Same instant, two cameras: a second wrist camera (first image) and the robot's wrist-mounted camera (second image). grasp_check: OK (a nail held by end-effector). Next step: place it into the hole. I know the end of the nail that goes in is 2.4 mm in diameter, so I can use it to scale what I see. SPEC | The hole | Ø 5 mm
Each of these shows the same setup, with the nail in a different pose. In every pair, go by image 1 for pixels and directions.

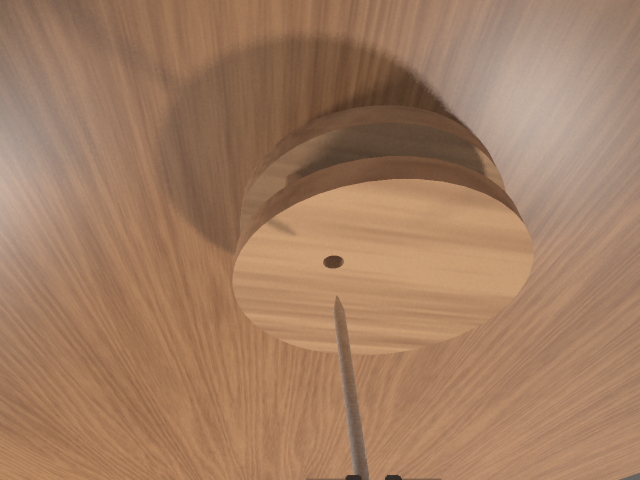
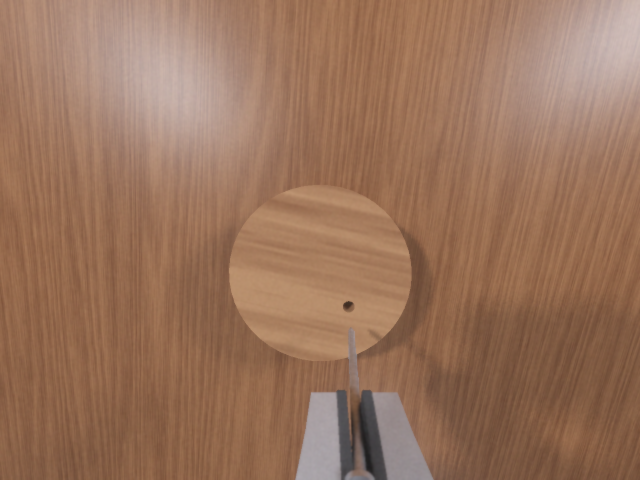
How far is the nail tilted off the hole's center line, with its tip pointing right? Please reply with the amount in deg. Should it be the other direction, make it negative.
-3
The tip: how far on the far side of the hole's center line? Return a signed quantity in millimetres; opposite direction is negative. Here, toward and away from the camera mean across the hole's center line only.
-3.1

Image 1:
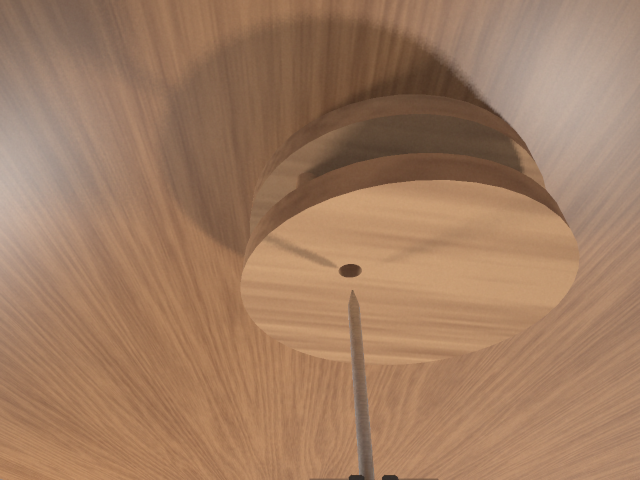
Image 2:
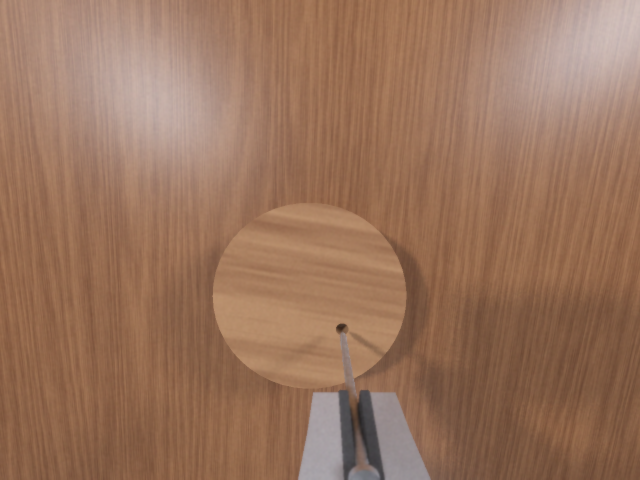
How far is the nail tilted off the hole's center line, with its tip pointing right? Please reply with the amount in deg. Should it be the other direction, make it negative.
-1
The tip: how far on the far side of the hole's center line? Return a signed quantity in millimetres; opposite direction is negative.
1.1
